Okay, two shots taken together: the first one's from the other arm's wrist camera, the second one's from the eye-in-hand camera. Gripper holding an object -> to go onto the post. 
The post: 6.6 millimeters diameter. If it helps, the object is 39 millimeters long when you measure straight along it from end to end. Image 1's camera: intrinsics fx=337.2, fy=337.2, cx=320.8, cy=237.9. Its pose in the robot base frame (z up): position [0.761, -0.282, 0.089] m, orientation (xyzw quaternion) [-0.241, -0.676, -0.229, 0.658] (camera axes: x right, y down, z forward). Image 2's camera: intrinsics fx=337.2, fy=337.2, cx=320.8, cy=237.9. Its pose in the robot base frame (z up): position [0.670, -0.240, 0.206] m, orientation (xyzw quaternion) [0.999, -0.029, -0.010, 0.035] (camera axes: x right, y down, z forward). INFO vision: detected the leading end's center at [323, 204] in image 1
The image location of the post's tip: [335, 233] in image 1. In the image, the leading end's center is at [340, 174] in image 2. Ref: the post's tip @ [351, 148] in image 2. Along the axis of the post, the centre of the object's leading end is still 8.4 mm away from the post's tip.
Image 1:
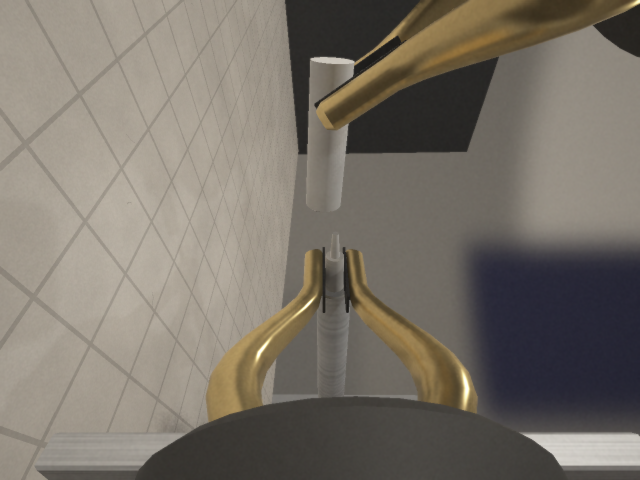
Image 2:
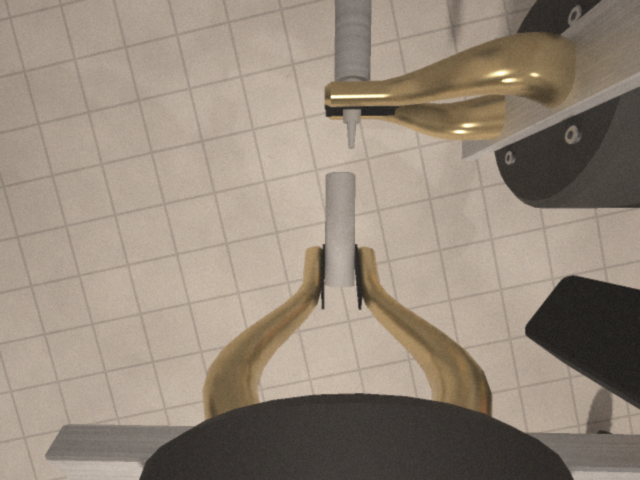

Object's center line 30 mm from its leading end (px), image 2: [339, 260]
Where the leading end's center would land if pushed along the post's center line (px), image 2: [340, 150]
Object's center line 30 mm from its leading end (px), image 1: [329, 99]
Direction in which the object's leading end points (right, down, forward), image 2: [0.01, -1.00, 0.01]
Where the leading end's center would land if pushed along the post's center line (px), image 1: [323, 227]
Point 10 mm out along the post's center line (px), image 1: [336, 205]

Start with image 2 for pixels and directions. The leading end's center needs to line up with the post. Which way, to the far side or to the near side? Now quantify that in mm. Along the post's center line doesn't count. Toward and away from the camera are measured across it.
Near side, 3.7 mm

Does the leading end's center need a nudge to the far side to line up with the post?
No

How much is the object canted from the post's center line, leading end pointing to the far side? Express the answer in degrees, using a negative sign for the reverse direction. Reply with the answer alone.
3

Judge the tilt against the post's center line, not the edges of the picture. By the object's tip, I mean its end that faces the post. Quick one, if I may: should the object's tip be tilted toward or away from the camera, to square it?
Toward
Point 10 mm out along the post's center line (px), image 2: [350, 177]
